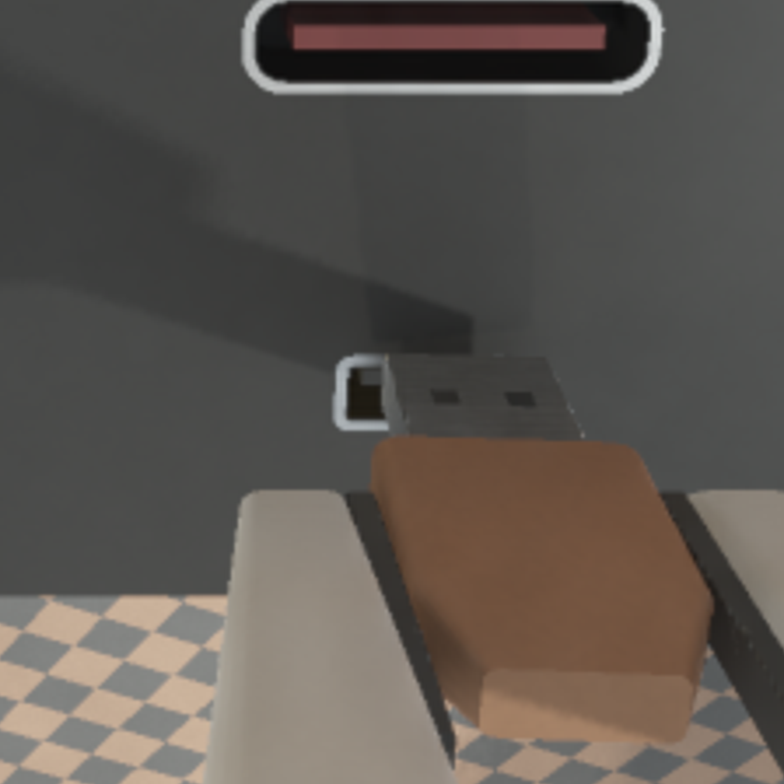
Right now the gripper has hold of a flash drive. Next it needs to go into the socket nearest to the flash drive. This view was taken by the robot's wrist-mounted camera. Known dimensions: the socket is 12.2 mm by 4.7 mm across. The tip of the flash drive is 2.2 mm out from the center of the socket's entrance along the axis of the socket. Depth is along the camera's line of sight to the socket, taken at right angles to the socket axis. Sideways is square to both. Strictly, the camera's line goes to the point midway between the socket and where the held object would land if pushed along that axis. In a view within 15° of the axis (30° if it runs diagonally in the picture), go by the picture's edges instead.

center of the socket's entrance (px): (426, 393)
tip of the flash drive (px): (463, 380)
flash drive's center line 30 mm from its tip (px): (575, 681)
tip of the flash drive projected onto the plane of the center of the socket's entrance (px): (455, 364)
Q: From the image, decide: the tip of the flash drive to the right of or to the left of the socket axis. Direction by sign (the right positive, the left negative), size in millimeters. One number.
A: 3
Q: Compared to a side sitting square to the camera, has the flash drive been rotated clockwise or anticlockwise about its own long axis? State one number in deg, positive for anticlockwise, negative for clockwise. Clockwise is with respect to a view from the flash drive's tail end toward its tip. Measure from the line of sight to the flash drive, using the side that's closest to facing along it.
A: -21.8
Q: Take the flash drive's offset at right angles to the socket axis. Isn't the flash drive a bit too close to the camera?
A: Yes
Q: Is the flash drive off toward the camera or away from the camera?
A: toward the camera
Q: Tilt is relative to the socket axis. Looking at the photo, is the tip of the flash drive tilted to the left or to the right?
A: To the right.
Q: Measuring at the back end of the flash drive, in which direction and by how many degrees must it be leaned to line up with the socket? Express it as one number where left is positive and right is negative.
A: -3.0°
